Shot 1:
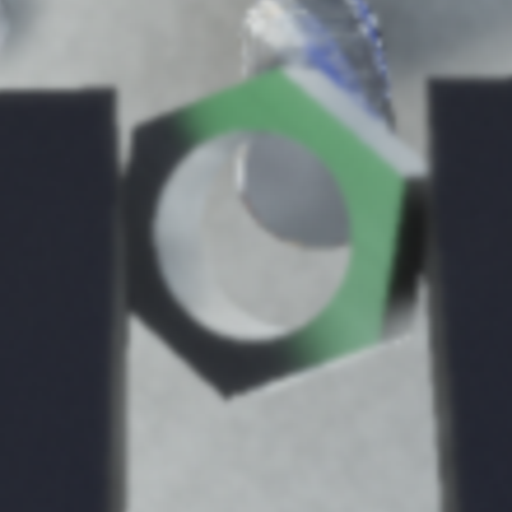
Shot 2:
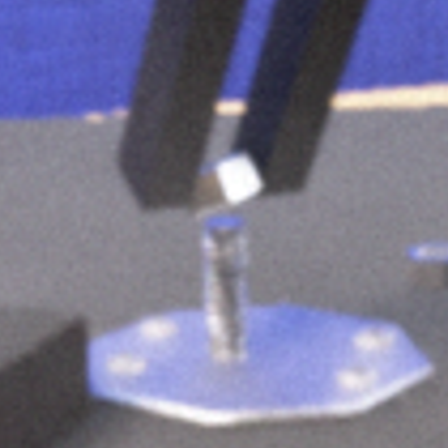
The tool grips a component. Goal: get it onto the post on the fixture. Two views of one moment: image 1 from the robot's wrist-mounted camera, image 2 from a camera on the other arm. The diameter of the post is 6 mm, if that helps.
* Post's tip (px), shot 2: (225,221)
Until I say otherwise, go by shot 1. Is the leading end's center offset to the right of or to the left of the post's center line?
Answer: Left
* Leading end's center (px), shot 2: (222,202)
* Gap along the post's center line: 3.1 mm
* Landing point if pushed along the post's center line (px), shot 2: (223,224)
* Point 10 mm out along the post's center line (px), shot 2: (223,150)
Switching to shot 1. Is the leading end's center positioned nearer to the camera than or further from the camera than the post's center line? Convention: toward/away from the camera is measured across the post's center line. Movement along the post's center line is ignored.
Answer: Further
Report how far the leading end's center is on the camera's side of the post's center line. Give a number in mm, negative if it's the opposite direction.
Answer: -1.2
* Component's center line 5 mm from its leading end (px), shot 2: (209,168)
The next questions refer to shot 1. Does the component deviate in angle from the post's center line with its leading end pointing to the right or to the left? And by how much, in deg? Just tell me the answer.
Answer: 16 deg right
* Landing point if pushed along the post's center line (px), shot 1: (293,205)
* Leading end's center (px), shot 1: (294,229)
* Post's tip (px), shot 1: (318,171)
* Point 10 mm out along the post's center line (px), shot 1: (323,250)
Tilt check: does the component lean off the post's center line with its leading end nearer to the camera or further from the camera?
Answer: Further
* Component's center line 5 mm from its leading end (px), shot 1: (254,233)
